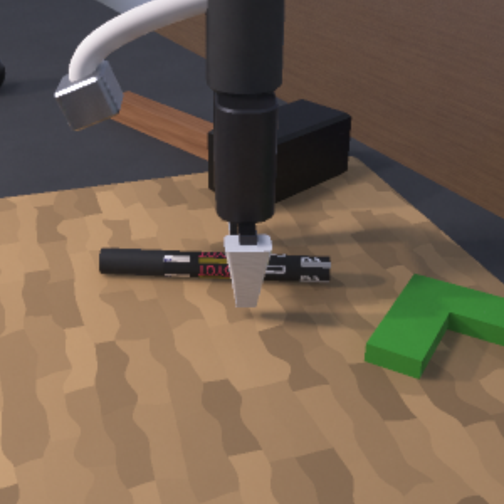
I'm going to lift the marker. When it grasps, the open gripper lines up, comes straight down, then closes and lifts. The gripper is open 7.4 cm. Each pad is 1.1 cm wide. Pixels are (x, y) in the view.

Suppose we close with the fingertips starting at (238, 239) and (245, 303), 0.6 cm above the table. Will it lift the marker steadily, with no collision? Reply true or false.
true
